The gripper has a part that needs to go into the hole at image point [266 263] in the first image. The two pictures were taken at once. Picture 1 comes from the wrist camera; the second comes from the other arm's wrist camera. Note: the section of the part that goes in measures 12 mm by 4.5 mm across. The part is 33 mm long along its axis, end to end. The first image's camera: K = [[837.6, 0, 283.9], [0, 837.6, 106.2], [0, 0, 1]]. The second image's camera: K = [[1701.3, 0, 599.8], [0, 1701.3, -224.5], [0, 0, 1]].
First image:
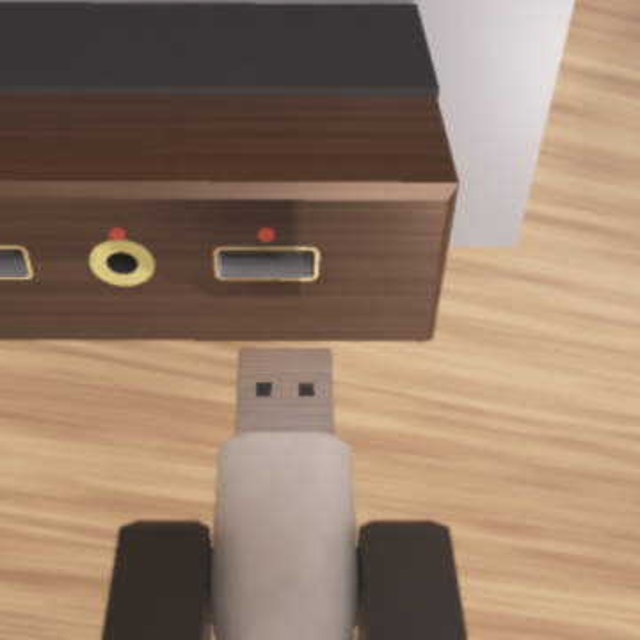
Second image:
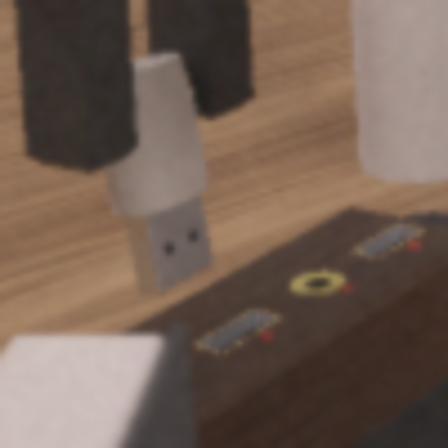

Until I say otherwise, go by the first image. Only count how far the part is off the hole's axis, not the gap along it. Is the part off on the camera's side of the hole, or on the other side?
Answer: the other side
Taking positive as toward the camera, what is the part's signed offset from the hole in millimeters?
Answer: -9 mm
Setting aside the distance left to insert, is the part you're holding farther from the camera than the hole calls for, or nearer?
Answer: Farther
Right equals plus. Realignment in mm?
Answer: -3 mm
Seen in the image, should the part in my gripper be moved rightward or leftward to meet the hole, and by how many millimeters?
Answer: Leftward, 3 mm
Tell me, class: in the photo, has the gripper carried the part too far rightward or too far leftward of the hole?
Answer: It has carried it too far rightward.
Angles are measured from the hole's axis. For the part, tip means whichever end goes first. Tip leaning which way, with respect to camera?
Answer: Toward the camera.
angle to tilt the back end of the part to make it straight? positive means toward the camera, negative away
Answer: +10°
